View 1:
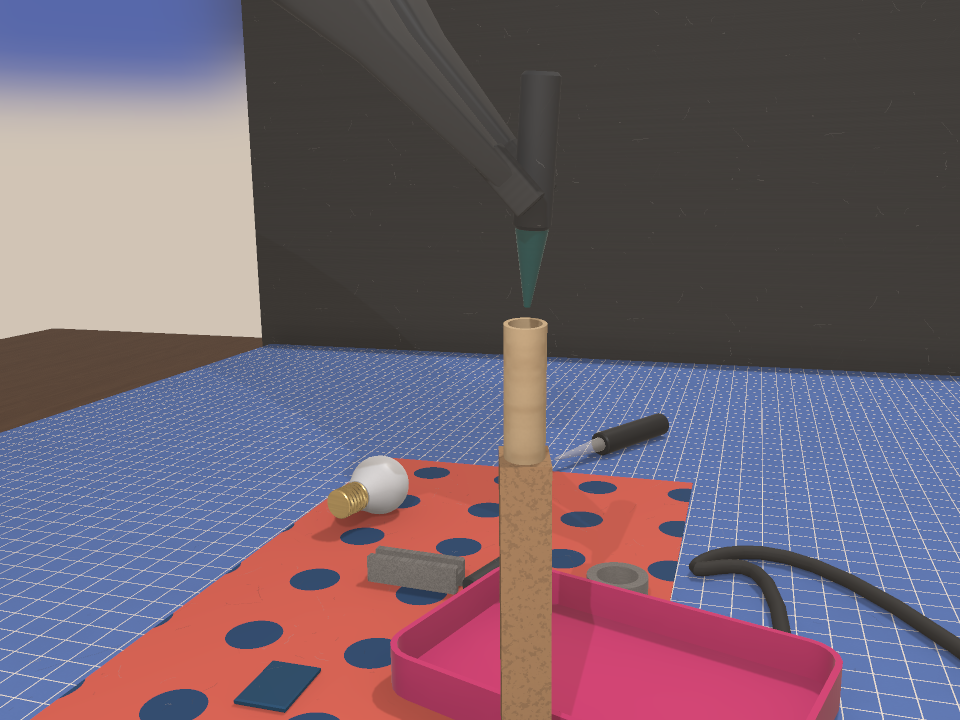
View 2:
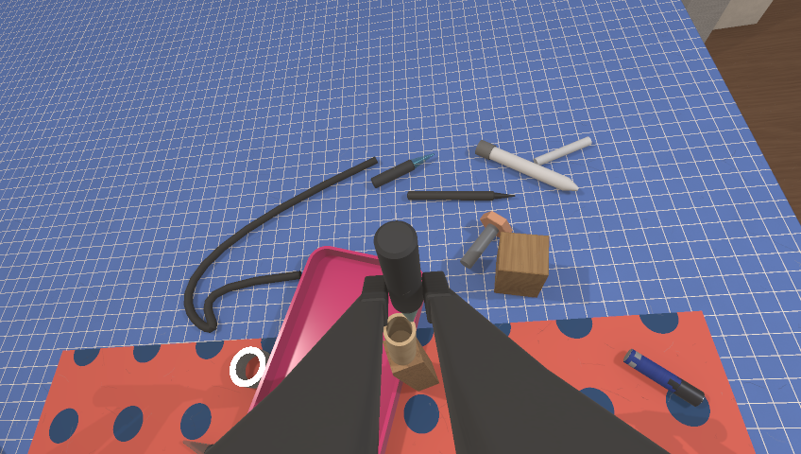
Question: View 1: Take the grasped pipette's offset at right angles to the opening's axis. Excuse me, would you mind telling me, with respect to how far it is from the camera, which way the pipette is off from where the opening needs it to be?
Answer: Too near the camera

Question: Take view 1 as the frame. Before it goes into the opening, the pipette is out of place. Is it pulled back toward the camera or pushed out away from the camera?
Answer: Pulled back

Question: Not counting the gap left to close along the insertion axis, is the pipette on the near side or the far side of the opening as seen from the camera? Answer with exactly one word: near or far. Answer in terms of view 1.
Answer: near

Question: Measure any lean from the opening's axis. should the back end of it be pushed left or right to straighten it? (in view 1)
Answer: left

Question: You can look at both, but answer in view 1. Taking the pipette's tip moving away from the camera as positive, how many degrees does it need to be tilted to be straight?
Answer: 2°

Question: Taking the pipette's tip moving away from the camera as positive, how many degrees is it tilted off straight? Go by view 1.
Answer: -2°
